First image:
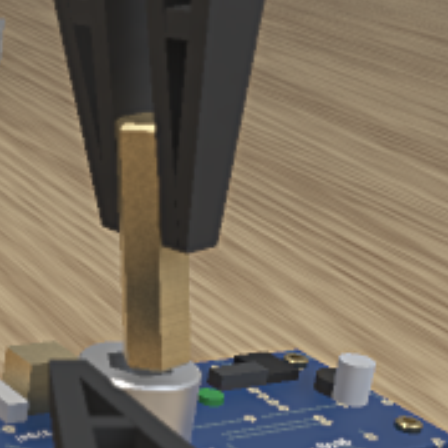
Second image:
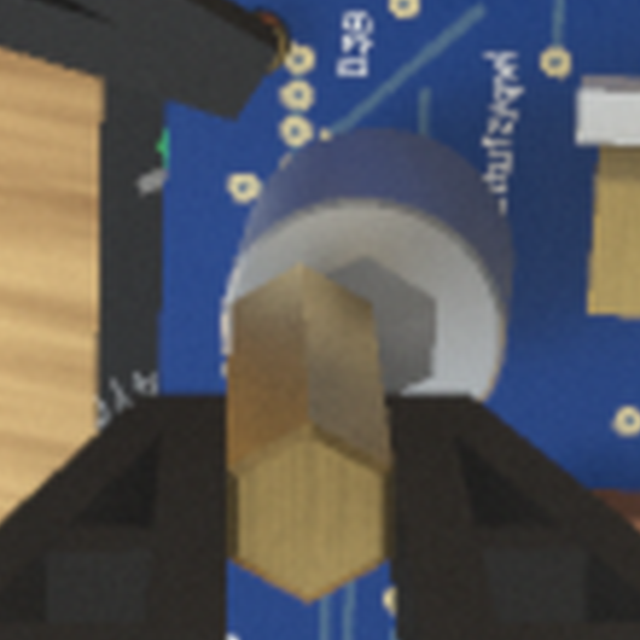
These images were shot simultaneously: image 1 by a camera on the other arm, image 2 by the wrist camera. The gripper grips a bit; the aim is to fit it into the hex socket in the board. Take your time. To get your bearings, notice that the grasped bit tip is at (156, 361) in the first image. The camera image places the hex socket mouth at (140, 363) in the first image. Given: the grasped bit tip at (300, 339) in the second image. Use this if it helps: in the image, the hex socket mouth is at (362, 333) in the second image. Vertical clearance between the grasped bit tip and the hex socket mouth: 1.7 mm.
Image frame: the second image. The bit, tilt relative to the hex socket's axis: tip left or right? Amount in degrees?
Left, 5°

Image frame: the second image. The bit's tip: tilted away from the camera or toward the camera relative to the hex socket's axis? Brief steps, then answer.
Tip at (300, 339)
30 mm back along its center line: (309, 503)
If it were straight, that would be at (243, 573)
The difference has a component of 79.2 px toward the camera
At about 17.89 px/mm, that's 79.2 / 17.89 = 4.4 mm
Its back end leans asin(4.4 / 30) = 8° that way, so its tip points away from the camera
Answer: Away
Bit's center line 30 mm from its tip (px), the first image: (151, 135)
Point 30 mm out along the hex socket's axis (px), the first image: (173, 143)
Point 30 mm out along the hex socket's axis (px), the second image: (315, 564)
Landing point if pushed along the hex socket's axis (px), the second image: (303, 328)
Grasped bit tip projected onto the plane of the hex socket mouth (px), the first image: (154, 373)
